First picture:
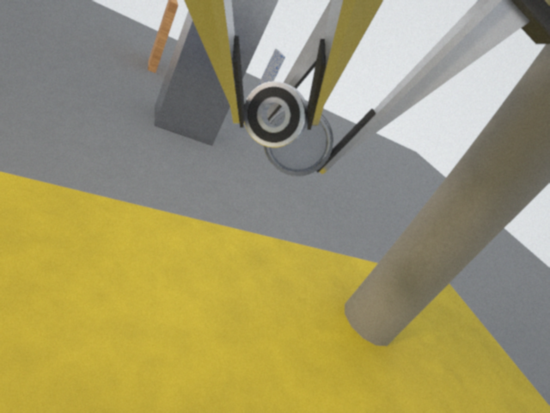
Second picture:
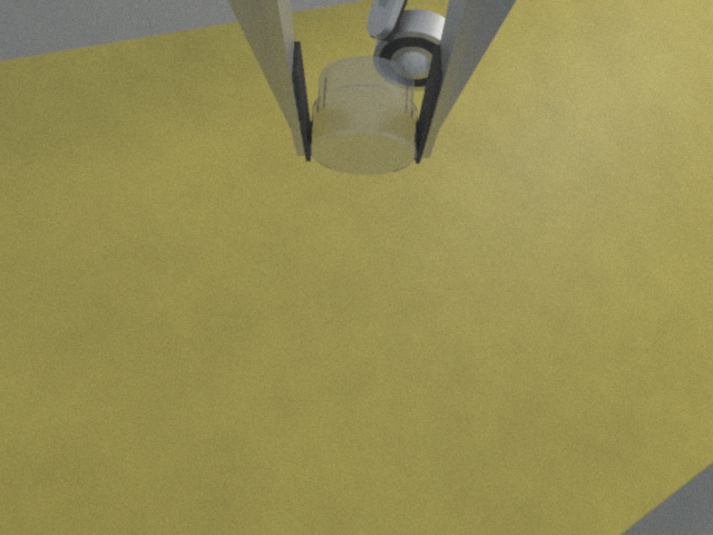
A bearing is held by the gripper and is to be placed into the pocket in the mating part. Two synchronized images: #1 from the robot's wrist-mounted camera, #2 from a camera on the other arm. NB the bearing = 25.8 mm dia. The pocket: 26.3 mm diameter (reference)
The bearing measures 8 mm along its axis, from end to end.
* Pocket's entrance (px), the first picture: (298, 142)
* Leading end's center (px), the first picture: (278, 115)
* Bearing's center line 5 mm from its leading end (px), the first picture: (275, 115)
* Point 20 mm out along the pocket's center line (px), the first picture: (298, 147)
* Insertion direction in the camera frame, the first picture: [0.06, -0.25, 0.97]
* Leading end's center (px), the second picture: (413, 63)
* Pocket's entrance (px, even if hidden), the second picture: (366, 84)
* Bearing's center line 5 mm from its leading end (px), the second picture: (416, 50)
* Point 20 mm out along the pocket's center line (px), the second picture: (368, 27)
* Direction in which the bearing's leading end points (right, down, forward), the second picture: [-0.19, 0.94, -0.28]
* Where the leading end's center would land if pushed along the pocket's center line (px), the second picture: (413, 80)
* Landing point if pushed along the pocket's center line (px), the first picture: (278, 114)
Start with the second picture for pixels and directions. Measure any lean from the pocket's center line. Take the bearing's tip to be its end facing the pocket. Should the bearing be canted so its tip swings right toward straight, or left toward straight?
Right
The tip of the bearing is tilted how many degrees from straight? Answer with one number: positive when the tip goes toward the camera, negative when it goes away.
+7°
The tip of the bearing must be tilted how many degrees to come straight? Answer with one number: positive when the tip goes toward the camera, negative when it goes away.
-7°
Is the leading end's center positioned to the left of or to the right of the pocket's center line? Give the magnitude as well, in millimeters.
14.6 mm right
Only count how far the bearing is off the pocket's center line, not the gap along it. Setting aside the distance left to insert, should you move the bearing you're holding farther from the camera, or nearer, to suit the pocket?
Farther
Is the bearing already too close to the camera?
Yes
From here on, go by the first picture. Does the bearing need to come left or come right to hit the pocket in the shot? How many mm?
Right, 8.6 mm
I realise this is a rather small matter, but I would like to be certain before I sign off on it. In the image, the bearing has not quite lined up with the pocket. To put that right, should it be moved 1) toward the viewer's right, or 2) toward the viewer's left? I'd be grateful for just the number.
1
